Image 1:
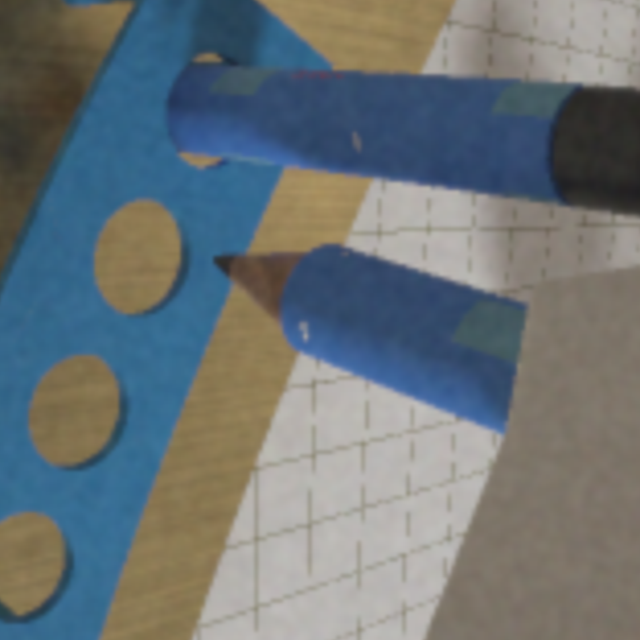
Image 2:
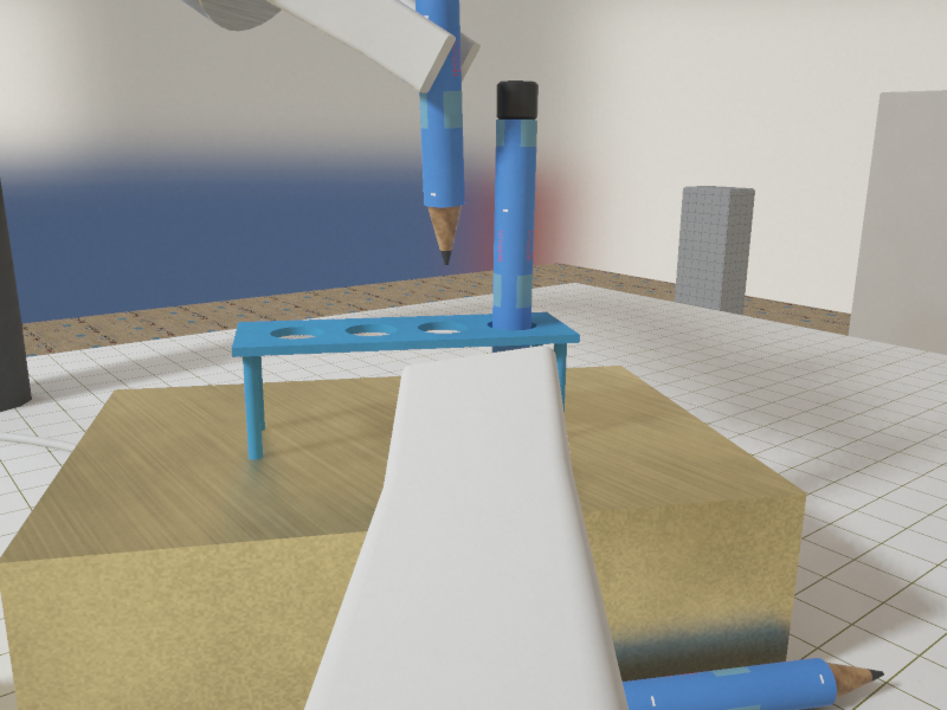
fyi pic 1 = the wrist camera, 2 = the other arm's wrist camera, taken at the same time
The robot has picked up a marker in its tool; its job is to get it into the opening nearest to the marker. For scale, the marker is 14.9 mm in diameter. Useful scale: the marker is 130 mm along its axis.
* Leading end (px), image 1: [216, 260]
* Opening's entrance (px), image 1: [144, 258]
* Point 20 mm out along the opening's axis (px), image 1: [213, 277]
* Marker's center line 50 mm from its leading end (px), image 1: [487, 359]
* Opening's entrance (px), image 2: [442, 327]
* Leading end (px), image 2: [446, 264]
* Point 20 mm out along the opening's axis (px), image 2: [442, 274]
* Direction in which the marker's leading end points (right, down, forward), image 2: [0.02, 0.94, 0.34]
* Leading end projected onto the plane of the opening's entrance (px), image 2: [446, 325]
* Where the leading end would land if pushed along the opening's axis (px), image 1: [134, 239]
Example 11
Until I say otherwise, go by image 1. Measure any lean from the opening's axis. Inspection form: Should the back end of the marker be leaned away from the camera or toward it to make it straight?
The back end should be leaned 4° toward the camera.
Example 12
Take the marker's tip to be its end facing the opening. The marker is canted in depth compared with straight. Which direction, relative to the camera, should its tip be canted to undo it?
Away from the camera
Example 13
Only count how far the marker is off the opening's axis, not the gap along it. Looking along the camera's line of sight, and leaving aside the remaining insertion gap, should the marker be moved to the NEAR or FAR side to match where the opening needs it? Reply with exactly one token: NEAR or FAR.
FAR
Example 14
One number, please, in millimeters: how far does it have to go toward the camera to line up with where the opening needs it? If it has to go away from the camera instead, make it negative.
-2.7 mm
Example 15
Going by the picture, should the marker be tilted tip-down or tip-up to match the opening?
tip-down
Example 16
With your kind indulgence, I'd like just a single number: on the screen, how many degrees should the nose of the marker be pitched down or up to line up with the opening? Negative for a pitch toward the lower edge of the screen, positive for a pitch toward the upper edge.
-4°
